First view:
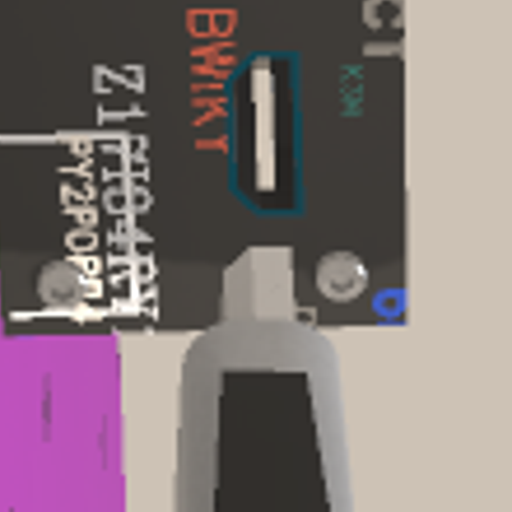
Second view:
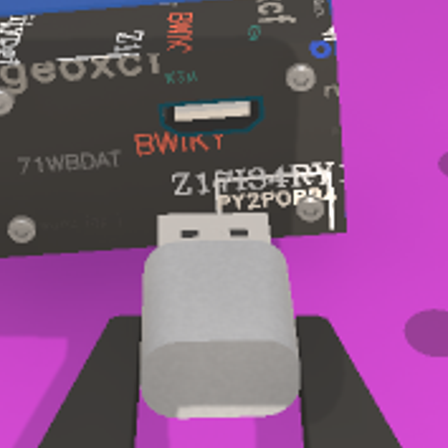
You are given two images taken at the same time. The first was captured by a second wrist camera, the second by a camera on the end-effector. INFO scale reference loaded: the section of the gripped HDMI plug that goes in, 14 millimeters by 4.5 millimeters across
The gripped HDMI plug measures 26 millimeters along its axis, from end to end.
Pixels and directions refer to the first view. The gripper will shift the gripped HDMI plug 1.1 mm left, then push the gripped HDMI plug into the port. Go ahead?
No. That move goes the wrong way. Roll the gripped HDMI plug 5 degrees counterclockwise, as seen from its back end. Shift the gripped HDMI plug 1.1 mm right. Then push it straight in.
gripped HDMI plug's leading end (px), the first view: [252, 326]
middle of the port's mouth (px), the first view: [264, 135]
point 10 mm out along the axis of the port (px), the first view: [265, 209]
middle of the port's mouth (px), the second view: [212, 117]
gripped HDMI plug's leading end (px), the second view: [213, 227]
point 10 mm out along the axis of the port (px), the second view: [212, 157]
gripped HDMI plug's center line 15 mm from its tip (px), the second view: [217, 307]
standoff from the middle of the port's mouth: 23.6 mm
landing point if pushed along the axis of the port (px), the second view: [213, 123]
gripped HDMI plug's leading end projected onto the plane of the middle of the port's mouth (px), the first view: [250, 136]
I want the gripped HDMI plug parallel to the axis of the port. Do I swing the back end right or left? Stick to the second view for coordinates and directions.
left
